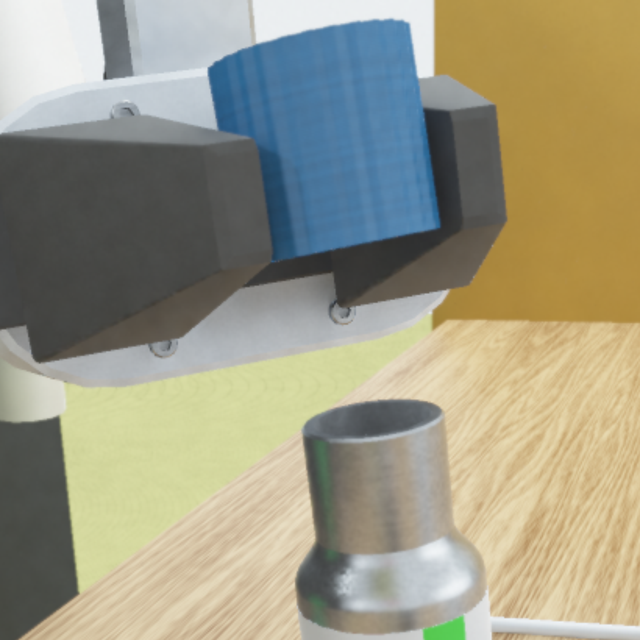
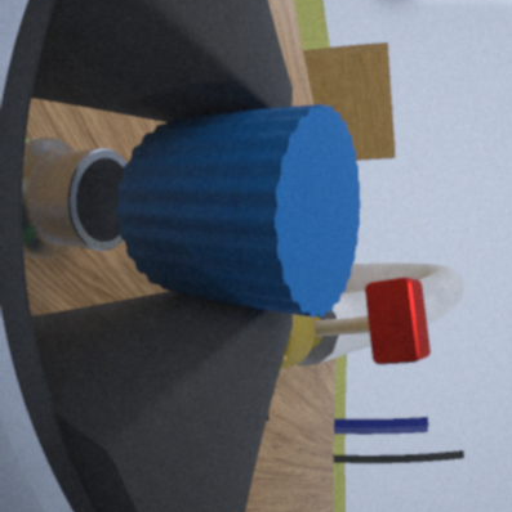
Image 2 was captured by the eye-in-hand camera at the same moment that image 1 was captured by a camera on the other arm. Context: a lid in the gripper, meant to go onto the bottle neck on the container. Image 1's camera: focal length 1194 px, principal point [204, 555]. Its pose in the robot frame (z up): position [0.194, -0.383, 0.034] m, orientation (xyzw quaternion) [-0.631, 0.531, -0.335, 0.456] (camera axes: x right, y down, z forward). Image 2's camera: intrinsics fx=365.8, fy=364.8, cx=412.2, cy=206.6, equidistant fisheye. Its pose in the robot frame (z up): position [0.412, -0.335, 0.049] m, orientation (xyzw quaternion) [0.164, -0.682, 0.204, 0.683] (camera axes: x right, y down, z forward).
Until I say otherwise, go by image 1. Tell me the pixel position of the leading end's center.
[340, 248]
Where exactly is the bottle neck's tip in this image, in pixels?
[372, 418]
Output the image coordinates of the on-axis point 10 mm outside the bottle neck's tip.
[364, 351]
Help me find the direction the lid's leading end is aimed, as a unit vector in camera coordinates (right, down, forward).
[0.19, 0.96, 0.22]
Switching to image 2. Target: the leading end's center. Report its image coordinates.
[183, 205]
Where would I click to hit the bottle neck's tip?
[106, 199]
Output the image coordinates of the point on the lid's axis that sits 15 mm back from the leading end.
[254, 208]
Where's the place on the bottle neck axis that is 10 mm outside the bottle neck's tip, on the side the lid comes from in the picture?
[137, 201]
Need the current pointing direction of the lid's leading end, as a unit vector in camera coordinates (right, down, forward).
[-0.99, -0.03, 0.16]
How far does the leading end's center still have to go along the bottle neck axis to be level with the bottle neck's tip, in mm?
24.5 mm
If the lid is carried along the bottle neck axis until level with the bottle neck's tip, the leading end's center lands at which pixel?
[94, 202]
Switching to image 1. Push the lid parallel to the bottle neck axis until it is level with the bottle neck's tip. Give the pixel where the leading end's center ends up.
[359, 414]
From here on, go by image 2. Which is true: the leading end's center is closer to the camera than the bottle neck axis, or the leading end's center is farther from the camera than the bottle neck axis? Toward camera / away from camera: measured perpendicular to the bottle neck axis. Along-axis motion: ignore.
Closer
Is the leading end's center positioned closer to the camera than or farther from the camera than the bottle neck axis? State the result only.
Closer
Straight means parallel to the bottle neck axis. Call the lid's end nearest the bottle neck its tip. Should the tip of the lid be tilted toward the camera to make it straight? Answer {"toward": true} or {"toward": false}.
{"toward": true}
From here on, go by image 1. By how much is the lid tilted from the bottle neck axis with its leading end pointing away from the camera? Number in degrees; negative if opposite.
-8
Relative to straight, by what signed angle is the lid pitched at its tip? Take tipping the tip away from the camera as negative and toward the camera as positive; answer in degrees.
+8°
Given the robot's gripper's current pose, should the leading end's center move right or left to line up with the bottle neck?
Right
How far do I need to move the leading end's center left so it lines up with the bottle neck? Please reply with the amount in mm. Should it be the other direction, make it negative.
-1.8
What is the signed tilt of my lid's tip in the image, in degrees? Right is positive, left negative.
3°
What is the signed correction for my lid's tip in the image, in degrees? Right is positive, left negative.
-3°
